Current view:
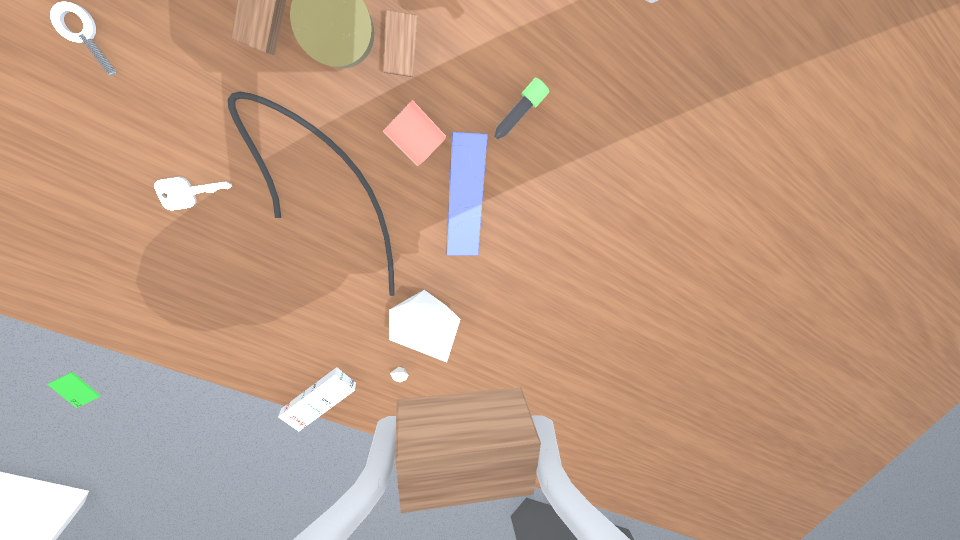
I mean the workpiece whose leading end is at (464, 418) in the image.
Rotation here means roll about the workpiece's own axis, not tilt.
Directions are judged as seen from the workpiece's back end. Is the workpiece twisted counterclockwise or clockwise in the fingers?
clockwise
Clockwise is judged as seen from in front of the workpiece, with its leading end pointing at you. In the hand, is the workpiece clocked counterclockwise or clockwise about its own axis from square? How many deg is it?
counterclockwise, 9°
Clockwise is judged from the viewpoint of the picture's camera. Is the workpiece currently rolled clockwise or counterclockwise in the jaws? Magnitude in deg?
counterclockwise, 9°
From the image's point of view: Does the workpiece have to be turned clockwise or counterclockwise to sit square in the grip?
clockwise
